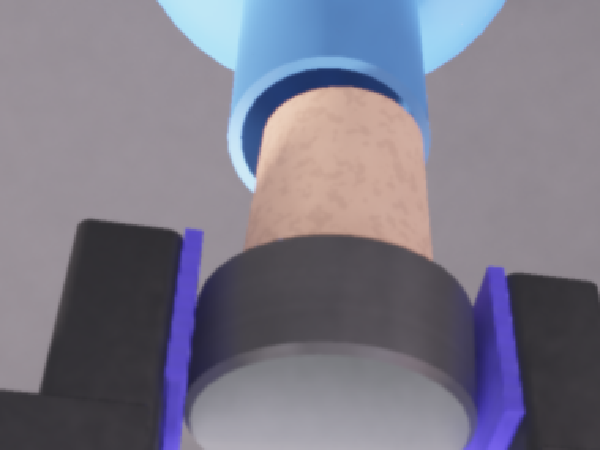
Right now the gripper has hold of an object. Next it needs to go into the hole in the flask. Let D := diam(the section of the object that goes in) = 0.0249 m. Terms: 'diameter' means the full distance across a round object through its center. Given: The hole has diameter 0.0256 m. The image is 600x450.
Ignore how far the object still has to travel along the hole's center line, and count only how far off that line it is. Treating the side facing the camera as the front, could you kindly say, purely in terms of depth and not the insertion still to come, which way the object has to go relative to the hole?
Toward the back
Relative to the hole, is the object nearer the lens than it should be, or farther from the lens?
Nearer
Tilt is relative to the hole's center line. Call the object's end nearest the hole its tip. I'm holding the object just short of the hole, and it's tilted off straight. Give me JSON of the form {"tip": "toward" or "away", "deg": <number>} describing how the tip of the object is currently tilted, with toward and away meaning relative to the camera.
{"tip": "toward", "deg": 9}
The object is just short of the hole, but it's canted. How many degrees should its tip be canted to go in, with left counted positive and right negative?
+2°
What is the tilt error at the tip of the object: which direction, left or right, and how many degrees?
Right, 2°
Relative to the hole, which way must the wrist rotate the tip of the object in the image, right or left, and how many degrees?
Left, 2 degrees
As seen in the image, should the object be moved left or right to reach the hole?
Left
